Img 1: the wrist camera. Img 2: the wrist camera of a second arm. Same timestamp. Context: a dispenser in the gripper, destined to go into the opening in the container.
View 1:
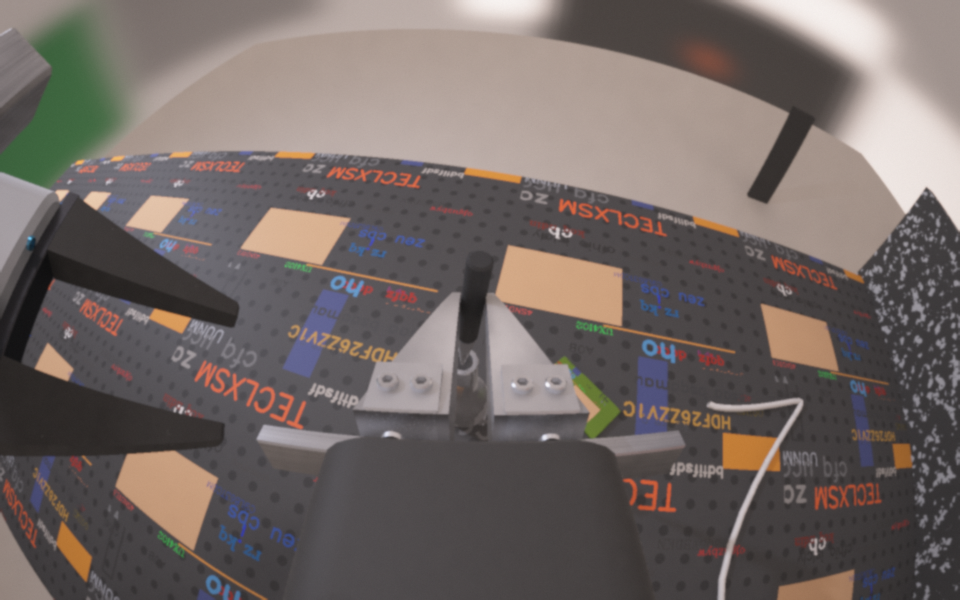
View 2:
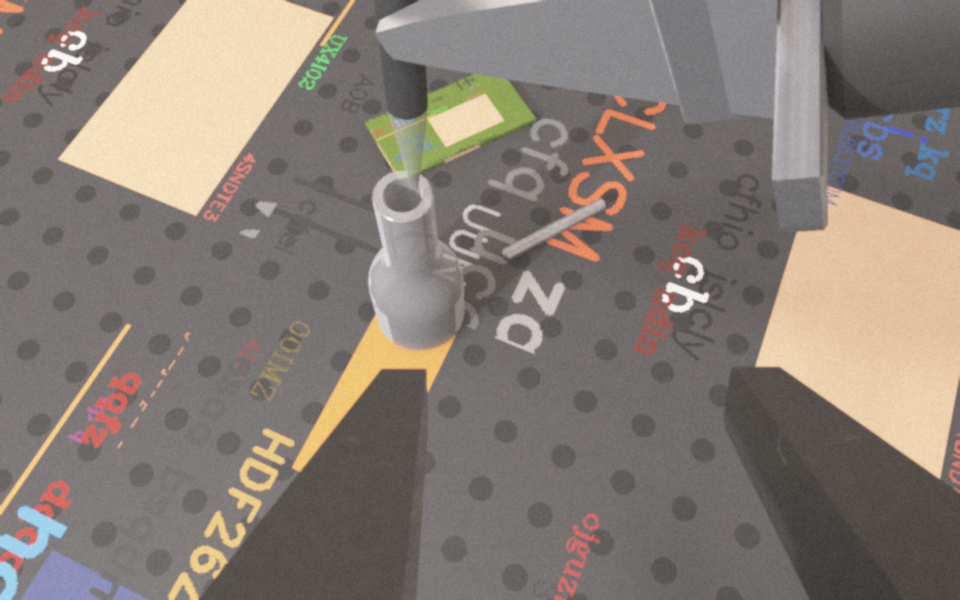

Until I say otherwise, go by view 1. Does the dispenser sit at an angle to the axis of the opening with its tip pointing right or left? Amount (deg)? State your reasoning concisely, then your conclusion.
Tip at (462, 363)
50 mm back along its center line: (471, 310)
If it were straight, that would be at (460, 310)
The difference has a component of 10.9 px right
At about 2.44 px/mm, that's 10.9 / 2.44 = 4.5 mm
Its top leans asin(4.5 / 50) = 5° that way, so its tip points left
Answer: 5° left

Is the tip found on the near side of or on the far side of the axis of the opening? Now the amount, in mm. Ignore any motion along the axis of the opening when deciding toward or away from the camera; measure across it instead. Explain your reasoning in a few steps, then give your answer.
View 1: tip at (462, 363), opening at (462, 361)
View 2: tip at (414, 188), opening at (402, 195)
Let g be the gap along the axis, d the offset away from view 1's camera, and s the offset to the right in view 1
s ≈ -0.3 mm
In view 1 it looks -1.4 mm out along the axis: 0.44 g + 0.9 d = -1.4
In view 2 it looks 3.5 mm across the axis (right is positive): -0.95 d + 0.3 s = 3.5
Solving: g = 4.5 mm, d = -3.8 mm
Answer: 3.8 mm to the near side
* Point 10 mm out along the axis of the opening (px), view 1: (462, 352)
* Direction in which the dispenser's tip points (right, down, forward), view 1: [-0.11, 0.58, 0.81]
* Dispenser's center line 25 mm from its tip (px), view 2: (409, 122)
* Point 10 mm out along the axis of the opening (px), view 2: (399, 174)
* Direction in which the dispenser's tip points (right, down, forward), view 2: [0.00, 0.50, 0.86]
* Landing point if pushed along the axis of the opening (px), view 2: (416, 197)
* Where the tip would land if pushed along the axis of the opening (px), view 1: (462, 367)
